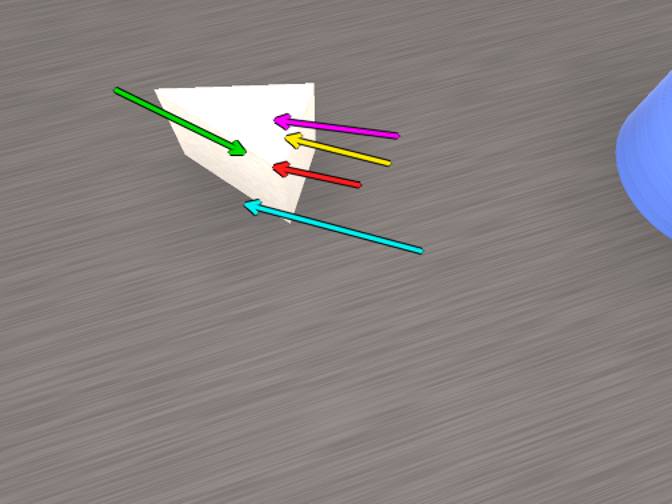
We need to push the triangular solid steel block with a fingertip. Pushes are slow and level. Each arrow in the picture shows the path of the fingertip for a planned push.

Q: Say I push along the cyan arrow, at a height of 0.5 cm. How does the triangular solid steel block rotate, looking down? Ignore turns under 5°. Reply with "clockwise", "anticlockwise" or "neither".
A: clockwise

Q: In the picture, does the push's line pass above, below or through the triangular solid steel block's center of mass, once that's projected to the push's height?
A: Below it

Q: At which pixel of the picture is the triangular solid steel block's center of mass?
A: (257, 147)

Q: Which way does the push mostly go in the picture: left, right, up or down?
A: left

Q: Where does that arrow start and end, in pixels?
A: From (420, 251) to (247, 204)
